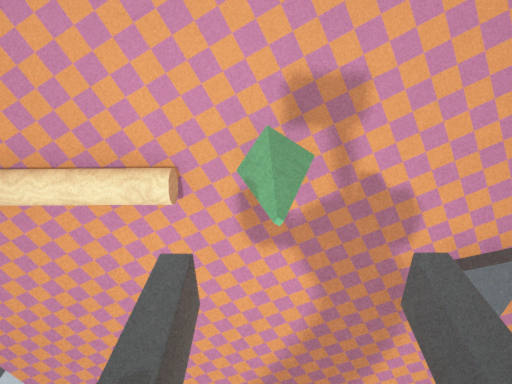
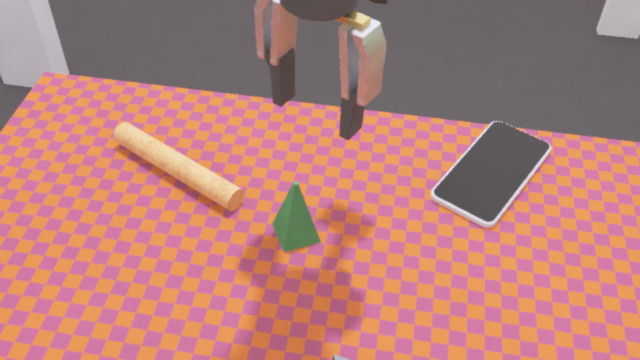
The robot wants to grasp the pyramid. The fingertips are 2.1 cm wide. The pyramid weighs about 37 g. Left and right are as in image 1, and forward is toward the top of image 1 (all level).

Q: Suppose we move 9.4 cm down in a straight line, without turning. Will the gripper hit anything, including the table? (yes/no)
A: no
